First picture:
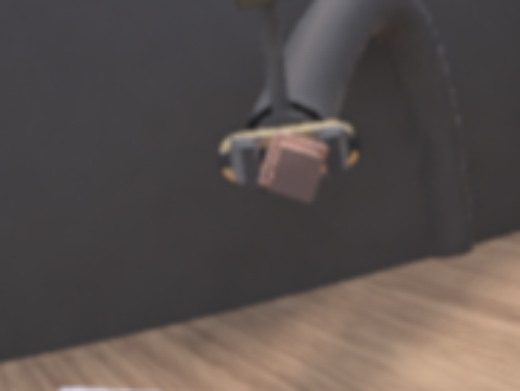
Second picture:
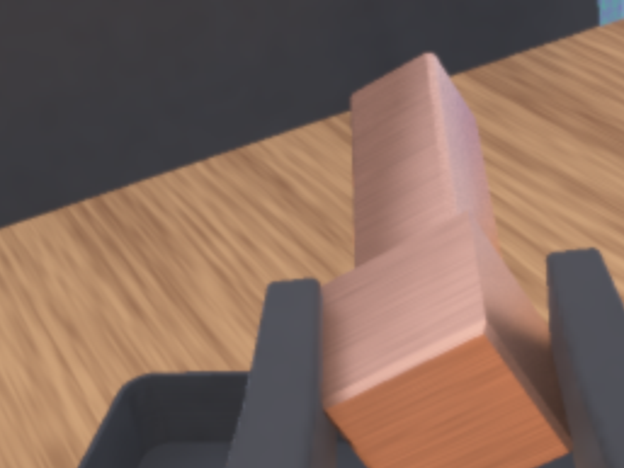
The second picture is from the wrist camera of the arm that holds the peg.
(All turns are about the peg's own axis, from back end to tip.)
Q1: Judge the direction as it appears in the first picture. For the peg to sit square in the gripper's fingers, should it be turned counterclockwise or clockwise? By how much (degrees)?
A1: 25 deg counterclockwise
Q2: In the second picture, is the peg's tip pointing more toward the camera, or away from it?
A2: Away
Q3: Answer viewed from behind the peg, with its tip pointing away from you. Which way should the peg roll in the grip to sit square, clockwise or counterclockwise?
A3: Clockwise
